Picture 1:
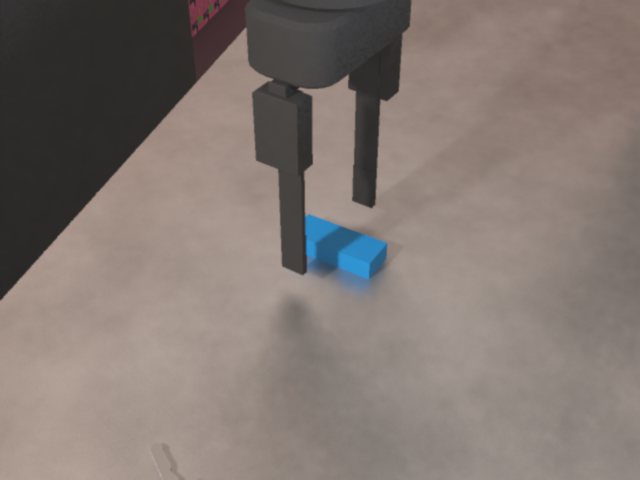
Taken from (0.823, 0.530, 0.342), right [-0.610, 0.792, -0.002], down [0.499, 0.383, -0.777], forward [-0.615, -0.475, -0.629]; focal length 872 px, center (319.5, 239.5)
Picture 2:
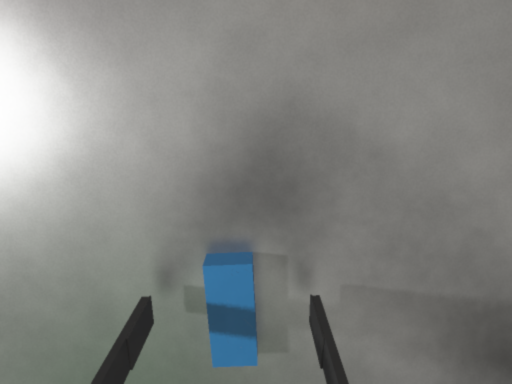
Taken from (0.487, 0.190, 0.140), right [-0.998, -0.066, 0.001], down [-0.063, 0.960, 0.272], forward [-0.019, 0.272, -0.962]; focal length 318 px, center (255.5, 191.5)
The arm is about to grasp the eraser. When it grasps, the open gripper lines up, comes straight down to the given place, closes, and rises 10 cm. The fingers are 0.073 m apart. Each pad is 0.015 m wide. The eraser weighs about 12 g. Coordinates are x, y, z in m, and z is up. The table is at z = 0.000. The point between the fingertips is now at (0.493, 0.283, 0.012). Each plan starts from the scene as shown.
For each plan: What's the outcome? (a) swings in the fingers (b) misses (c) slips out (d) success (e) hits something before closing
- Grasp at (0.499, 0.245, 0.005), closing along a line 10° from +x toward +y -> b
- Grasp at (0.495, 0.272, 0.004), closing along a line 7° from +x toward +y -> d
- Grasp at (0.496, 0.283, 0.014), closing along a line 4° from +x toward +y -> b
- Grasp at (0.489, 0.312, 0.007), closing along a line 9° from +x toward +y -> d
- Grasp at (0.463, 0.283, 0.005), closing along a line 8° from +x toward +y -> e
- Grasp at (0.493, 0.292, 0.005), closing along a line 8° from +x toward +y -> d
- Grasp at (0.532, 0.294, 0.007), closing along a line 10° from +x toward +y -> e
